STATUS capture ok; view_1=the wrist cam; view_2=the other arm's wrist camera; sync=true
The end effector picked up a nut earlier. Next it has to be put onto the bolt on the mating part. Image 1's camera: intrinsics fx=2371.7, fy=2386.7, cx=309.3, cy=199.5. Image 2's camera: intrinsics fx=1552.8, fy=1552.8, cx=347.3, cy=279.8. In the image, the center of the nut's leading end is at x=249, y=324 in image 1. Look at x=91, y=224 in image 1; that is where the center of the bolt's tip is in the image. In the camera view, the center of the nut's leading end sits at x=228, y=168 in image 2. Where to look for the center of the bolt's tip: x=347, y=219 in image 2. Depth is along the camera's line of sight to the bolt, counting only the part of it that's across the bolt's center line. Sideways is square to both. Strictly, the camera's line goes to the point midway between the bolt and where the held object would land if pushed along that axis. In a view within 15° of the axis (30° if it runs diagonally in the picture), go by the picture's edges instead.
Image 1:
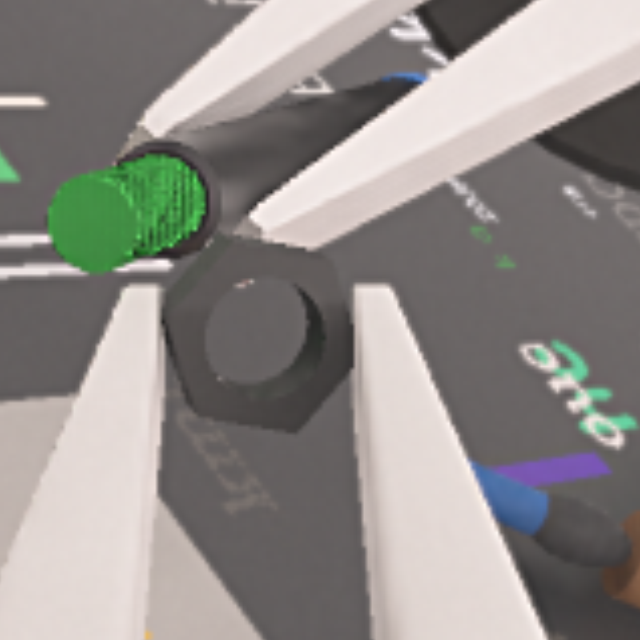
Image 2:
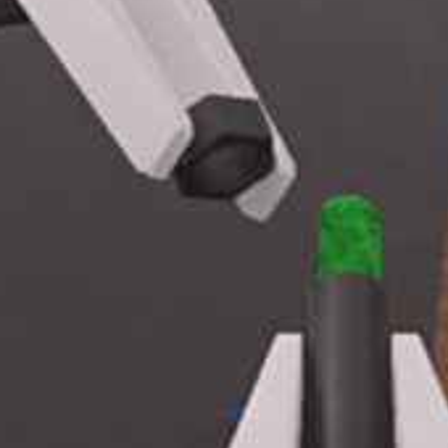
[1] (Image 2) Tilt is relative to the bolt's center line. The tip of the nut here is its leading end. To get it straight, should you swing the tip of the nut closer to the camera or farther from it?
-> closer
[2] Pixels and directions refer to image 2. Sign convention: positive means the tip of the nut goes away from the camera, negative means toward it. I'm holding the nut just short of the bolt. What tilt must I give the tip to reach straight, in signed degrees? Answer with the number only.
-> -17
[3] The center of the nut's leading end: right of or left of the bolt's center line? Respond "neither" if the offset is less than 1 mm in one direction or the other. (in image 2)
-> left
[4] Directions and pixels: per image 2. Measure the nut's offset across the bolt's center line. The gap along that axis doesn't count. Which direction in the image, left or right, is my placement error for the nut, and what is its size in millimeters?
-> Left, 11.7 mm
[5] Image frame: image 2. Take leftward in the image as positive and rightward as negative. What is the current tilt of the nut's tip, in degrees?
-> -21°
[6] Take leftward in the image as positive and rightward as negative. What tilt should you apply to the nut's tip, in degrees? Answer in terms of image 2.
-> 21°
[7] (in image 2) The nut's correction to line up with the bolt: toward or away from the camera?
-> Away
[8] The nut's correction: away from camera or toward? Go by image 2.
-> Away from the camera.
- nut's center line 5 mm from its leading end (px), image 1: x=265, y=338
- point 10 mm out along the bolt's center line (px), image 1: x=26, y=246
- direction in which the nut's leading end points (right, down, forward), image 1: [-0.19, -0.10, 0.98]
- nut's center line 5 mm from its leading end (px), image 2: x=212, y=130
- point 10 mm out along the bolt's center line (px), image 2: x=347, y=161
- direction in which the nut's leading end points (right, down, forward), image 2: [0.34, 0.78, -0.52]
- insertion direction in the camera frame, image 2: [0.00, 0.61, -0.79]
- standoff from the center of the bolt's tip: 4.0 mm
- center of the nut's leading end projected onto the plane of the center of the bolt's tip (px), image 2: x=225, y=192
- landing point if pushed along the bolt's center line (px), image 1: x=269, y=313
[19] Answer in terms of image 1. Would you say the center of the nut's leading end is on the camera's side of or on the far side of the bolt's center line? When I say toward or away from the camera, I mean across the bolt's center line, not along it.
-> camera's side
